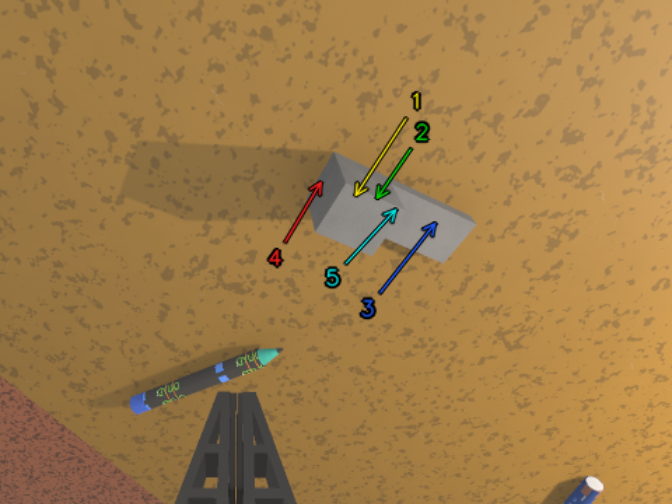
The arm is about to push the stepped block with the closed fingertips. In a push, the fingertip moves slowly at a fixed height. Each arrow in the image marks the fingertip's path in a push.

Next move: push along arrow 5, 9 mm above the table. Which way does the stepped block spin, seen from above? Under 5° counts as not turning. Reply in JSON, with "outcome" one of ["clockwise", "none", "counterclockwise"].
{"outcome": "counterclockwise"}
